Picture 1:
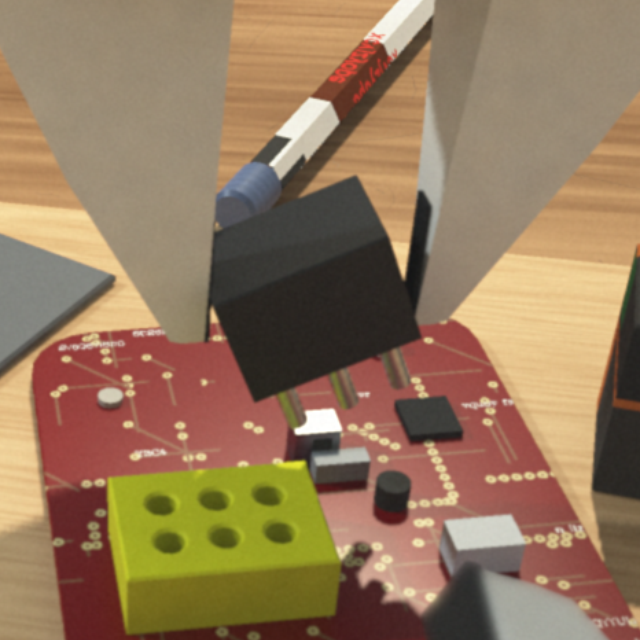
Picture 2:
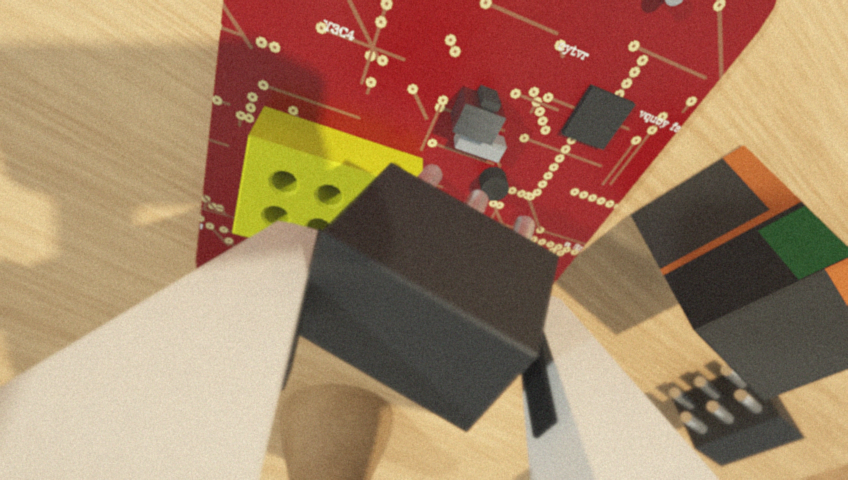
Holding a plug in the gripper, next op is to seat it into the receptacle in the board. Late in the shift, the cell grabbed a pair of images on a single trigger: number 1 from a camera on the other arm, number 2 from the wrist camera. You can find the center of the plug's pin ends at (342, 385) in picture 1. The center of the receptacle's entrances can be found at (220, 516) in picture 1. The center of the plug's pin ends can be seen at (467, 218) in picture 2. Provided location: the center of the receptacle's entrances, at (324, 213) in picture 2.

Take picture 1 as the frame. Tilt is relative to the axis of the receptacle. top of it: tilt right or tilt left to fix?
right
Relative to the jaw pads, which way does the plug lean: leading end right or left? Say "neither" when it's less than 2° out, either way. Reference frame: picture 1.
Right
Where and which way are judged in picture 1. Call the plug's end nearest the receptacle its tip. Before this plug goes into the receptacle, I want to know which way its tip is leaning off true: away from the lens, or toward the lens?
Away from the lens
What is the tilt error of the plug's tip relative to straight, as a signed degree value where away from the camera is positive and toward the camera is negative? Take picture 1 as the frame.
+6°
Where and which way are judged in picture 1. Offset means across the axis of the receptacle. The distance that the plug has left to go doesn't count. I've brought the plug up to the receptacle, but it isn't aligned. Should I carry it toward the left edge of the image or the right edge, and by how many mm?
The left edge, 16.0 mm
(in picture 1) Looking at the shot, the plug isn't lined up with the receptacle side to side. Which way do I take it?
Left
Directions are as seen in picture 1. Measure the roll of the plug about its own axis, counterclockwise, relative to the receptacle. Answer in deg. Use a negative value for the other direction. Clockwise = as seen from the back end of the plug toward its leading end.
0
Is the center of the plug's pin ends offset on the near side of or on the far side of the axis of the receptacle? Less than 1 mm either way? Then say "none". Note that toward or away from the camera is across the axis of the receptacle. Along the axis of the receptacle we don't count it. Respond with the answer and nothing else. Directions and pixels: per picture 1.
Far side
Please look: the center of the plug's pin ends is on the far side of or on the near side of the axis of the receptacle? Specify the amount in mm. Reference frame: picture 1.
20.3 mm to the far side
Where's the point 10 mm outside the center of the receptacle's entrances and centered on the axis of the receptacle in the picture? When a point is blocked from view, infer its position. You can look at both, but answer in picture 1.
(223, 463)
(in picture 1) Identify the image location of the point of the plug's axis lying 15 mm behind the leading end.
(313, 311)
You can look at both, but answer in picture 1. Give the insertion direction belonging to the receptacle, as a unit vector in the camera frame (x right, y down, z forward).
[0.01, 0.79, 0.62]
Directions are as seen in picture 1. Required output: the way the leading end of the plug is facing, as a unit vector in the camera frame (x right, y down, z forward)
[0.37, 0.70, 0.61]
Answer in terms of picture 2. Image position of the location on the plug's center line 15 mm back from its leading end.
(437, 272)
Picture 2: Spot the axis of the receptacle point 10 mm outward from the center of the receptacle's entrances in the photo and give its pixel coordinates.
(315, 250)
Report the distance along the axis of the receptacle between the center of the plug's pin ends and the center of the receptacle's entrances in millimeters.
10.2 mm
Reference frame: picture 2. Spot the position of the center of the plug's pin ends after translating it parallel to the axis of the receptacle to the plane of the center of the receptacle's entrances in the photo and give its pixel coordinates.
(462, 181)
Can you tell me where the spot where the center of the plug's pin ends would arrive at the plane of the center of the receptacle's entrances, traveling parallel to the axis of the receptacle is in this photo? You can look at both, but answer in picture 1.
(336, 438)
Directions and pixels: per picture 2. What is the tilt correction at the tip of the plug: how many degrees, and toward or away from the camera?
6° toward the camera
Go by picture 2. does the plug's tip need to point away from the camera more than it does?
no
